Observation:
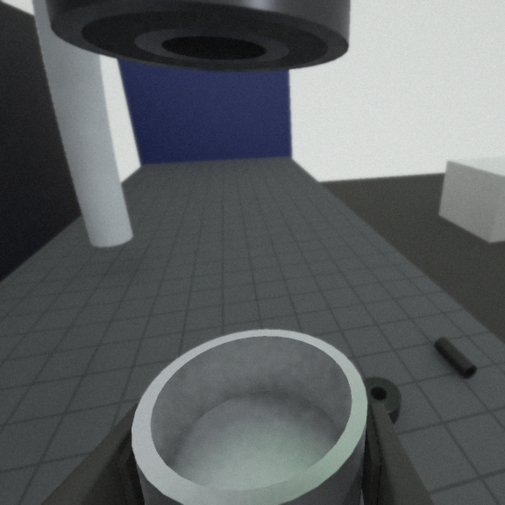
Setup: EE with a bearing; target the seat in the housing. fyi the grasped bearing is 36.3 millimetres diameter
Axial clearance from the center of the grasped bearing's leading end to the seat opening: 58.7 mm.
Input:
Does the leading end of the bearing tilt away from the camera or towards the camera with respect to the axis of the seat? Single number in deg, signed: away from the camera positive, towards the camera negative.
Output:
0.0
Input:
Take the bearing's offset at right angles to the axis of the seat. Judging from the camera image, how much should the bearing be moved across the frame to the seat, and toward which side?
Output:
2 mm toward the right
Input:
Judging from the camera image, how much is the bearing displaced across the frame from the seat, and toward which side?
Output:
2 mm toward the left
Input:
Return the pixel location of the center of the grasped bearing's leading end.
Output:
(215, 49)
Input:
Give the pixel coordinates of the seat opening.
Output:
(255, 392)
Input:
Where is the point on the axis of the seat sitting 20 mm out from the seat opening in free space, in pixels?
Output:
(249, 300)
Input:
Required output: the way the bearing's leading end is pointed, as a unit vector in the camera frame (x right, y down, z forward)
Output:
[0.00, 0.95, 0.32]
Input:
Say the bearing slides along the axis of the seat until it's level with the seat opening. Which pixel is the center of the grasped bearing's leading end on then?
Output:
(242, 393)
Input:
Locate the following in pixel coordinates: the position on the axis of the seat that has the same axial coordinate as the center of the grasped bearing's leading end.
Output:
(234, 50)
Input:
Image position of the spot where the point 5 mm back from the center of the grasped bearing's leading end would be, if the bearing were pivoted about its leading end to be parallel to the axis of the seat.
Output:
(212, 6)
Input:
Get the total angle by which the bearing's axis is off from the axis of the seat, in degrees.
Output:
0.1°
